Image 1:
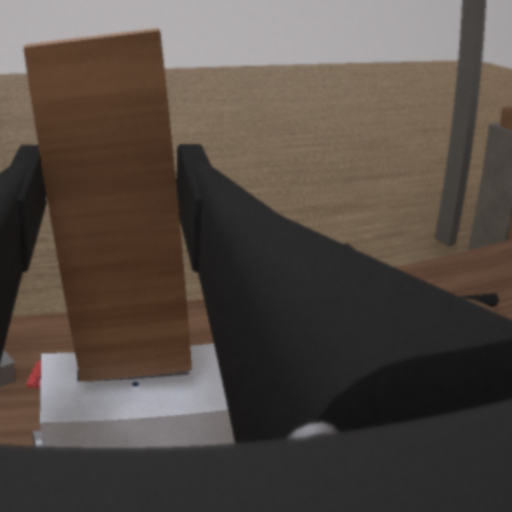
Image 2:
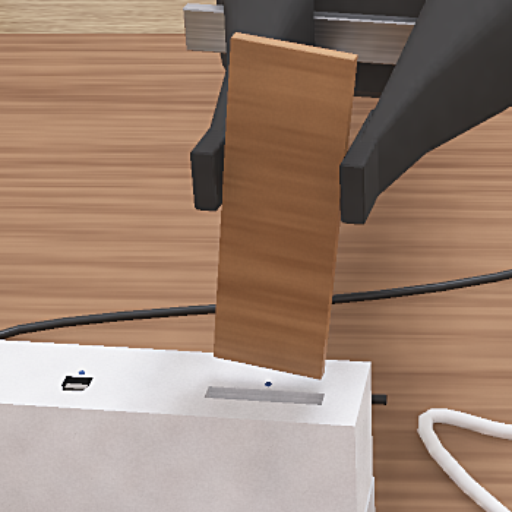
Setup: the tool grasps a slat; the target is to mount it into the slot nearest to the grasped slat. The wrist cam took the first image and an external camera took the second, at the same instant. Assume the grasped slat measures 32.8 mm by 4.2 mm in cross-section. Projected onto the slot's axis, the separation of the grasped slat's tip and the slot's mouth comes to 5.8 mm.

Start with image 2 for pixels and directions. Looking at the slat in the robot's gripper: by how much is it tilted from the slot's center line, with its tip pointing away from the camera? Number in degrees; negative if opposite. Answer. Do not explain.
1
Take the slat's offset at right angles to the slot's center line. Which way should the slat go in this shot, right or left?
It should go left.
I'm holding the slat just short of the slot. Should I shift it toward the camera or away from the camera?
I should shift it toward the camera.
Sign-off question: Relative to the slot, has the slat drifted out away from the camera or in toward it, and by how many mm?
Out away from the camera, 7.1 mm
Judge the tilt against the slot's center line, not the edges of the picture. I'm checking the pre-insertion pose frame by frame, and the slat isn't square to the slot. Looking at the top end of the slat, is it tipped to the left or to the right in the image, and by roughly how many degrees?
To the right, about 7°
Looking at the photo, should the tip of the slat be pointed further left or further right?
It should be pointed further right.
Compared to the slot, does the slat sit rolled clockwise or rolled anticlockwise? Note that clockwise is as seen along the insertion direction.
Clockwise
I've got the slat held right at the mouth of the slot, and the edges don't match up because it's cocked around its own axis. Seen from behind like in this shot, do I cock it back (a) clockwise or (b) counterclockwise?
b
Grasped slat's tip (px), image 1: (136, 372)
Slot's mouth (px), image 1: (133, 373)
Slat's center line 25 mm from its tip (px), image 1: (126, 303)
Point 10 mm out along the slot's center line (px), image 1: (133, 347)
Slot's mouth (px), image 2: (264, 395)
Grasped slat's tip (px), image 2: (268, 365)
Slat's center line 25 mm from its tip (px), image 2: (274, 292)
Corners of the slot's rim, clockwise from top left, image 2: (208, 386), (324, 393), (321, 405), (204, 397)
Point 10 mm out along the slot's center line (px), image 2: (262, 366)
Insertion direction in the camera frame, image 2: [0.01, 0.84, 0.54]
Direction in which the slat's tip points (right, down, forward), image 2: [-0.11, 0.83, 0.55]
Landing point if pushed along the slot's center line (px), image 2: (269, 381)
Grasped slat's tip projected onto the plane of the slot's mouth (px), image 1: (135, 387)
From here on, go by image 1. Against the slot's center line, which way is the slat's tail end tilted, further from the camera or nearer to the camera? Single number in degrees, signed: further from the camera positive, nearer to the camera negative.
-1
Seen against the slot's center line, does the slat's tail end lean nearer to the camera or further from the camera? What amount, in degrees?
1° nearer
